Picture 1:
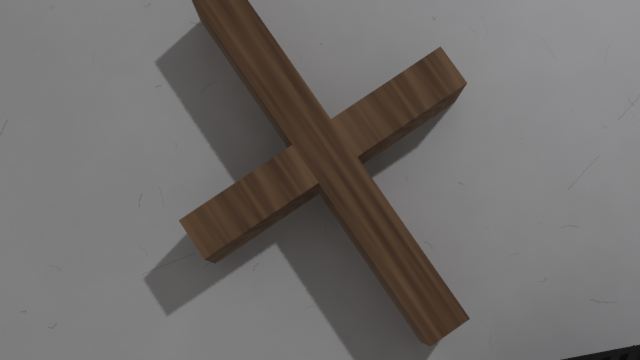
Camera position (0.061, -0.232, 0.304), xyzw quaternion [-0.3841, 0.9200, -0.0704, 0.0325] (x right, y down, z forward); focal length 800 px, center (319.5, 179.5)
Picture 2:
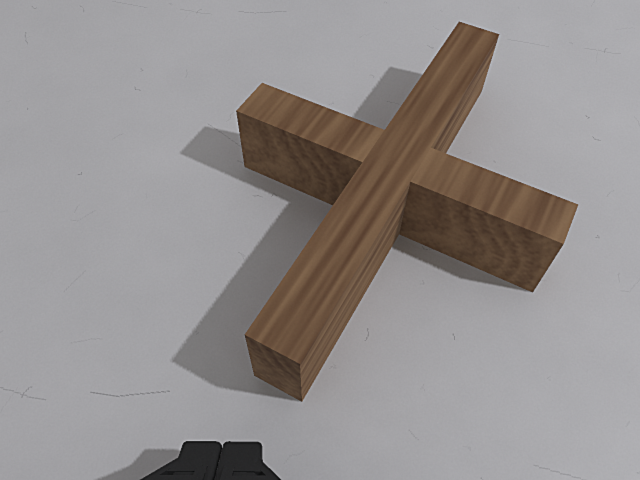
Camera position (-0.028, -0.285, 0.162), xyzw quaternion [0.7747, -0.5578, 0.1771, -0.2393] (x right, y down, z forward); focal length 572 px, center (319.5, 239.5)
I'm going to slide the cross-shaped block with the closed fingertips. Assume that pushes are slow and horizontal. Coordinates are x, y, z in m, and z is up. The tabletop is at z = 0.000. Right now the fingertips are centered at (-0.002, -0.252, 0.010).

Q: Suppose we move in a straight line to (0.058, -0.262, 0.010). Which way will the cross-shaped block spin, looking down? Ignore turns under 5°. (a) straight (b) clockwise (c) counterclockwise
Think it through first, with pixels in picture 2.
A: The push goes from (223, 464) to (333, 283).
In picture 2, it goes mostly up.
The center of mass is at (392, 183). Projected to the push's height, it's at (390, 191).
The push's line passes through the center of mass.
Pushing up, through the center of mass, slides it with almost no turn.
Answer: a

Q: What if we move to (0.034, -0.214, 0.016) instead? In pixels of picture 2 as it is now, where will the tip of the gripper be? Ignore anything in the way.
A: (152, 294)

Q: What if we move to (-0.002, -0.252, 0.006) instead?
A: (225, 468)

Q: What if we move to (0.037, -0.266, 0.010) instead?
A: (322, 347)

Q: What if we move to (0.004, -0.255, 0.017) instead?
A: (240, 438)

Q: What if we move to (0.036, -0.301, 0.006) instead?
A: (443, 392)
